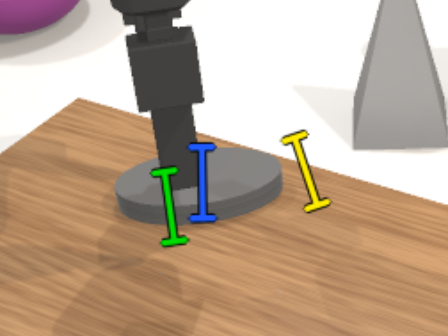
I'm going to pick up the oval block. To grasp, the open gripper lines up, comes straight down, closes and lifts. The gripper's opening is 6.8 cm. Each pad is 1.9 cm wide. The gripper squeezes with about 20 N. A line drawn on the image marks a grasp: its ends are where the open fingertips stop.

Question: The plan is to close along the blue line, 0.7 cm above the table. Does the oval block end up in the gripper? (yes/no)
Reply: yes
